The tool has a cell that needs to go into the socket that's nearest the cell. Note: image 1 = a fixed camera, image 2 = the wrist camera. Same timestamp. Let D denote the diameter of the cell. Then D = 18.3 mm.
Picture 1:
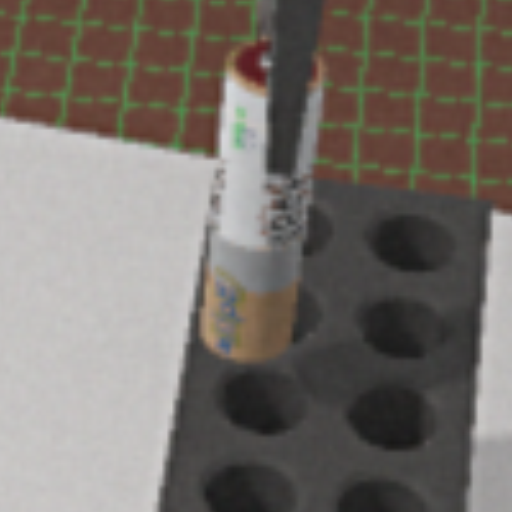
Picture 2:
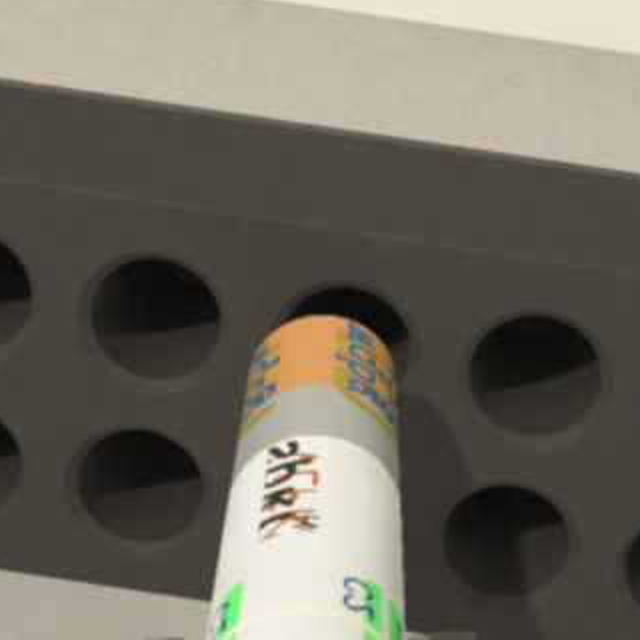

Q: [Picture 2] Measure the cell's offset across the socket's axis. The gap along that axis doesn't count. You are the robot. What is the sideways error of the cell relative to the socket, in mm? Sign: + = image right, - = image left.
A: -1.8 mm
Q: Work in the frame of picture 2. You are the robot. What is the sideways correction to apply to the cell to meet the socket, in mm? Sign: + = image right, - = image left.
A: +1.8 mm
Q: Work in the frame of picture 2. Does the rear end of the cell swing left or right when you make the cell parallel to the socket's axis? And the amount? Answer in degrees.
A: 6 degrees left
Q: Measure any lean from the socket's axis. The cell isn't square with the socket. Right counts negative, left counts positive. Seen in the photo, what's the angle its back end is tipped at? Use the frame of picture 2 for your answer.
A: -6°
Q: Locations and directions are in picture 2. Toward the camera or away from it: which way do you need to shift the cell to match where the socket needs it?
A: Away
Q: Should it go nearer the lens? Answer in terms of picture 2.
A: No
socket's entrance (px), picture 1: (265, 396)
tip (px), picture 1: (246, 334)
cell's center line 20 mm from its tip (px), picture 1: (255, 255)
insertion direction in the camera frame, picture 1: [-0.07, 0.66, 0.75]
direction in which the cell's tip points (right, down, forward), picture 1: [-0.09, 0.73, 0.68]
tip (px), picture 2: (322, 379)
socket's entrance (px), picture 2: (343, 352)
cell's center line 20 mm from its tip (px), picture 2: (317, 467)
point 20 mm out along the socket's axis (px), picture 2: (325, 424)
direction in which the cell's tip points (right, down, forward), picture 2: [-0.05, -0.30, 0.95]
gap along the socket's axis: 18.3 mm
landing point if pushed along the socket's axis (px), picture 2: (339, 318)
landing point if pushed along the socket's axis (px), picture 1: (240, 397)
